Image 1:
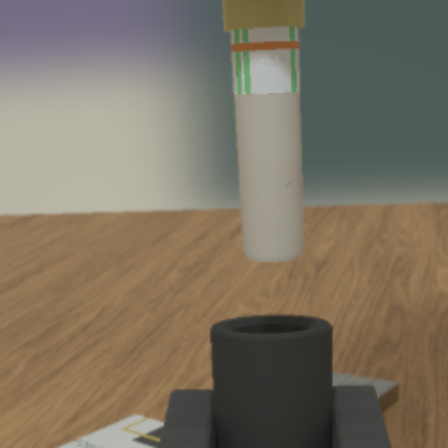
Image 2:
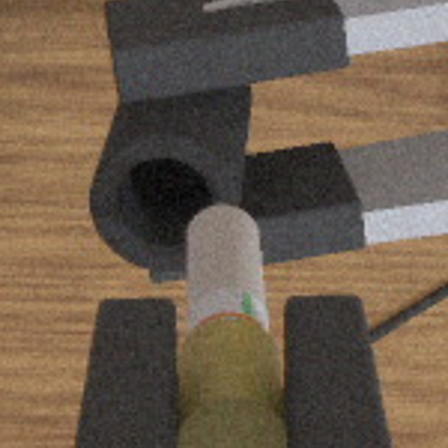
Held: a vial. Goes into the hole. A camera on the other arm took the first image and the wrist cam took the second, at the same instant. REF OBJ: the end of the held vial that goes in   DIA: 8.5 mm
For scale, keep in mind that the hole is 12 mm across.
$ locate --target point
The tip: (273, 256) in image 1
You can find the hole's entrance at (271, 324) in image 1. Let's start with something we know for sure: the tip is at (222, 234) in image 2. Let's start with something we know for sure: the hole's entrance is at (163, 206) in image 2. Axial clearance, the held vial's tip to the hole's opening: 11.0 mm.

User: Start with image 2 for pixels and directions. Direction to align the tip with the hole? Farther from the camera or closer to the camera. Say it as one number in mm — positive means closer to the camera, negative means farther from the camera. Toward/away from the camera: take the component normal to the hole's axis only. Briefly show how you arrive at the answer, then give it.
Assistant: Image 2: tip at (222, 234), hole at (163, 206)
Image 1: tip at (273, 256), hole at (271, 324)
Let g be the gap along the axis, d the offset away from image 2's camera, and s the offset to the right in image 2
s ≈ 7.5 mm
In image 2 it looks 1.6 mm out along the axis: 0.43 g + 0.9 d - 0.04 s = 1.6
In image 1 it looks 9.4 mm out along the axis: 0.98 g + 0.06 d - 0.17 s = 9.4
Solving: g = 11.1 mm, d = -3.2 mm
=> -3.2
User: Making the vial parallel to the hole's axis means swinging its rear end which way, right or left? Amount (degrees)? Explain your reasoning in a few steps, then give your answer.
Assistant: Tip at (222, 234)
30 mm back along its center line: (229, 368)
If it were straight, that would be at (203, 366)
The difference has a component of 25.4 px right
At about 10.09 px/mm, that's 25.4 / 10.09 = 2.5 mm
Its rear end leans asin(2.5 / 30) = 5° that way, so its tip points left
=> Left, 5°
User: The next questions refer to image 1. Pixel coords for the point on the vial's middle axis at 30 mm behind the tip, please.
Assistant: (263, 17)
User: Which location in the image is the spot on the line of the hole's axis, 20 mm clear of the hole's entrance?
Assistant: (267, 187)
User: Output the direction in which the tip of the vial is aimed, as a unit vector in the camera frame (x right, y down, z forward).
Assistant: [0.04, 0.92, 0.38]
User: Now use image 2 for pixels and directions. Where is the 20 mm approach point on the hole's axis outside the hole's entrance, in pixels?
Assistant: (146, 281)
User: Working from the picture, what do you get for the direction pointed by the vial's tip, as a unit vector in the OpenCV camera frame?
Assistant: [-0.03, -0.52, 0.85]
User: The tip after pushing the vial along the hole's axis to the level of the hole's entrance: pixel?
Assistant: (227, 195)
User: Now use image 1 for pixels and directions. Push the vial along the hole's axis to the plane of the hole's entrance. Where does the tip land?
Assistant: (275, 334)
